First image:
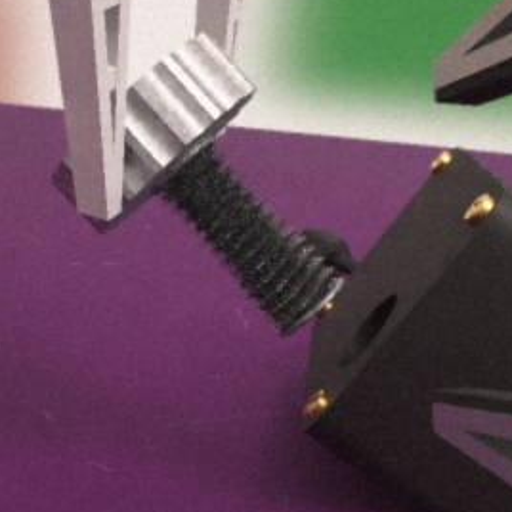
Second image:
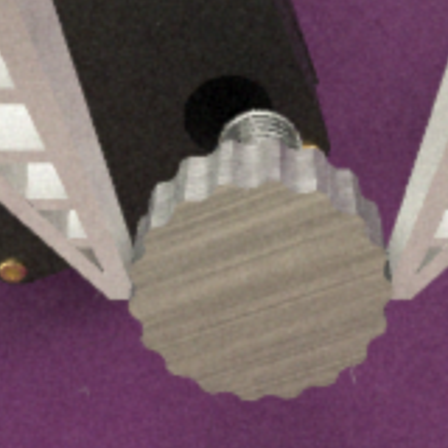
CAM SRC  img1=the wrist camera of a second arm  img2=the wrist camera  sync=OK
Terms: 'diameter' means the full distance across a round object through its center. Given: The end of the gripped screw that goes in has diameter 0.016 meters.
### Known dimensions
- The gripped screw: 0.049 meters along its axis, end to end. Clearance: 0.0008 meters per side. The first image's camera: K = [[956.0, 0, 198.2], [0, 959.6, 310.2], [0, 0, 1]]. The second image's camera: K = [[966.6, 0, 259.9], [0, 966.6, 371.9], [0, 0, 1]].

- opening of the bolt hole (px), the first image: x=367, y=331
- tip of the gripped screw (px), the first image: x=313, y=310
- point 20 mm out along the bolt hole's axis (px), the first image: x=282, y=267
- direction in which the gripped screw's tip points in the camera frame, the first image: [0.68, 0.73, 0.06]
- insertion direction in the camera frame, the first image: [0.80, 0.59, 0.04]
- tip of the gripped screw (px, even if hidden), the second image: x=260, y=148
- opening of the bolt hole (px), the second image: x=228, y=116
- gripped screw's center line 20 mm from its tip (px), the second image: x=260, y=201
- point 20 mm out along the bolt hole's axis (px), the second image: x=238, y=179
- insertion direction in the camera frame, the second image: [-0.11, -0.74, 0.67]
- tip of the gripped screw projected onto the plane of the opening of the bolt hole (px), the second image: x=254, y=115
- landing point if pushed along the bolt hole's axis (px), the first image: x=361, y=346
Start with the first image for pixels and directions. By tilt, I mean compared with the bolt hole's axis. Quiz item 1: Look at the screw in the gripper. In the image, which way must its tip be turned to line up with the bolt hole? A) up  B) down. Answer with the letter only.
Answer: A
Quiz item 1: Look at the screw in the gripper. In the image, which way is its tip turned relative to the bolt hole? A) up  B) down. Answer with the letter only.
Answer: B
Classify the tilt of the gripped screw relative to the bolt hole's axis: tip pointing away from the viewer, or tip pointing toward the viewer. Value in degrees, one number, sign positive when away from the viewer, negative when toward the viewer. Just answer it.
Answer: 0
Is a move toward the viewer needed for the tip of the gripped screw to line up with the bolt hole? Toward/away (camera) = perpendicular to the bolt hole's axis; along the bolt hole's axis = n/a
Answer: no
